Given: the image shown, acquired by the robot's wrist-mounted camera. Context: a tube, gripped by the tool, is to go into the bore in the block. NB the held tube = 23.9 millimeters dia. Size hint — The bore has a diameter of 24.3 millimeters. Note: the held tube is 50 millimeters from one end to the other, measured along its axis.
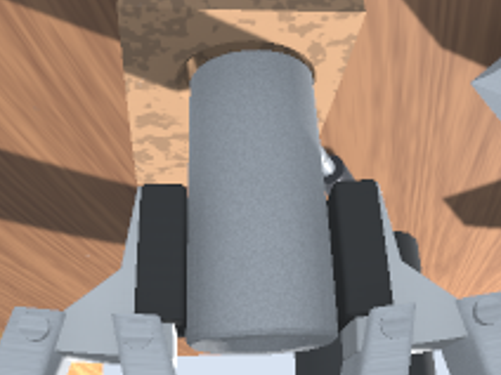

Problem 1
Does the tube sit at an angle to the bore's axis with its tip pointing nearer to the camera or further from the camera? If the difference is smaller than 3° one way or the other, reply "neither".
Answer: neither
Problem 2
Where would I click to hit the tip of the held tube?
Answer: (251, 85)
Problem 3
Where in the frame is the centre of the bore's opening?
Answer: (245, 82)
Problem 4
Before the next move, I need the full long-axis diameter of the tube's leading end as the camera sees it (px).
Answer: 122 px
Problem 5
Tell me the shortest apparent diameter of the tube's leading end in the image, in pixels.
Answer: 65 px
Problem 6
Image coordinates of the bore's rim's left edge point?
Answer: (184, 84)
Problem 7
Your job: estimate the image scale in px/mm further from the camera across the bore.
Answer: 2.7
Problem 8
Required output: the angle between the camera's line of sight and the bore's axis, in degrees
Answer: 57.2°
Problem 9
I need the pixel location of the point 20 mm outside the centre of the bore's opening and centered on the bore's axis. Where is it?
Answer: (249, 174)
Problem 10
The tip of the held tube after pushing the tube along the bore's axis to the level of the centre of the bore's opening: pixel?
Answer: (251, 79)
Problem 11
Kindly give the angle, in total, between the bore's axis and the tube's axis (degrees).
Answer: 0.0°
